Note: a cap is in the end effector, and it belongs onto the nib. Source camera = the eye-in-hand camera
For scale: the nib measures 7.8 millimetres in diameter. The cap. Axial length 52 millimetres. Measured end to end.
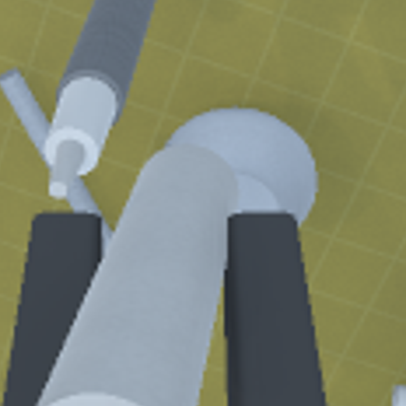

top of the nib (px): [57, 189]
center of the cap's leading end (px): [188, 192]
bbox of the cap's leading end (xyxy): [137, 143, 239, 239]
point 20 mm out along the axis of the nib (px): [24, 285]
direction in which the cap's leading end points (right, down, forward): [0.13, -0.28, 0.95]
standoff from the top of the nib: 14.7 mm
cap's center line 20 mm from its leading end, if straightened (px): [168, 304]
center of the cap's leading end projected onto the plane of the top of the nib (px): [199, 127]
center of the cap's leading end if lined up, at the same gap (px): [34, 257]

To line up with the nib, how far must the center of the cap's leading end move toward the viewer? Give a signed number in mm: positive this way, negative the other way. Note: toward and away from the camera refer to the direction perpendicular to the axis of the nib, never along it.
-13.4

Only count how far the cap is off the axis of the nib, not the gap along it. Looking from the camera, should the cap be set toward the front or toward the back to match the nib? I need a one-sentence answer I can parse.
It should be set toward the back.

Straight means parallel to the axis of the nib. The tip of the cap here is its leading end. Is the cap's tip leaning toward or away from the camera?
It's leaning away from the camera.

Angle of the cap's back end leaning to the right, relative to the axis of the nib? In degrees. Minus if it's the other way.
-4

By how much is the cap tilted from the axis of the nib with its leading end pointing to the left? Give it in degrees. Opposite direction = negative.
-4
